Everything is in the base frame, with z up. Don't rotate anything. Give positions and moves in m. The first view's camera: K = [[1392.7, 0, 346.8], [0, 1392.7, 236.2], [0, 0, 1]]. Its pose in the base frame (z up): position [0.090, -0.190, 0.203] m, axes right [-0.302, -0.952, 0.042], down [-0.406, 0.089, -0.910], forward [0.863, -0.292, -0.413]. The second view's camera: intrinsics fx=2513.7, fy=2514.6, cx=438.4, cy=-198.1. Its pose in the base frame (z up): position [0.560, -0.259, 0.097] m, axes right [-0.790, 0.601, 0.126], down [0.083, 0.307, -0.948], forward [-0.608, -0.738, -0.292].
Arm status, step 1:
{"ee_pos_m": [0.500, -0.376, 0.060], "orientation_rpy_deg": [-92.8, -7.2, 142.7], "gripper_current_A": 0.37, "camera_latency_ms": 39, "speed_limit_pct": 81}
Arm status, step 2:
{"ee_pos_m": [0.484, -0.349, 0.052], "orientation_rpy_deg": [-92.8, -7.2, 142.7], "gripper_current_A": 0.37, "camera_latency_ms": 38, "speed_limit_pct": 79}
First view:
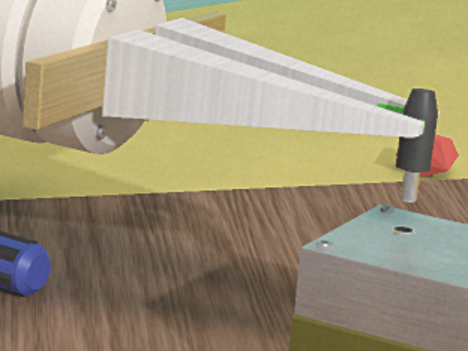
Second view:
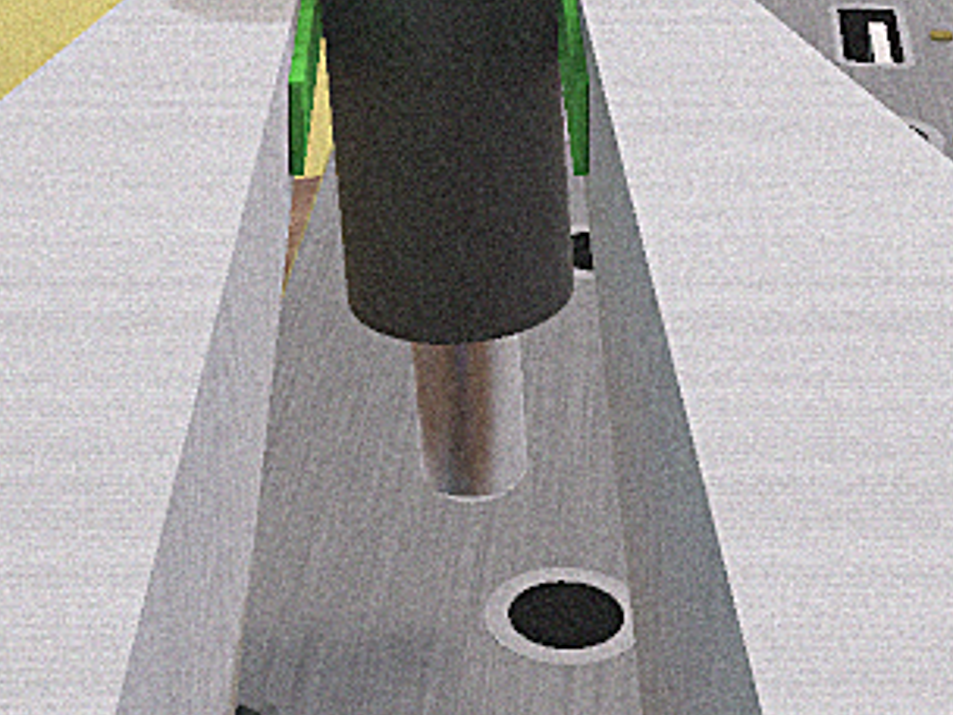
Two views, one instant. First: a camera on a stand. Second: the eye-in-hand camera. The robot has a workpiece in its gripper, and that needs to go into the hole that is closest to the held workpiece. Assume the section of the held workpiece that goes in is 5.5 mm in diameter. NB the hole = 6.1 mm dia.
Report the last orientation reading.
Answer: [-92.8, -7.2, 142.7]

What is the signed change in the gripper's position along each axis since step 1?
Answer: [-0.016, 0.027, -0.008]

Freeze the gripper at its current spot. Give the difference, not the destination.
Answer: [0.000, 0.000, 0.000]
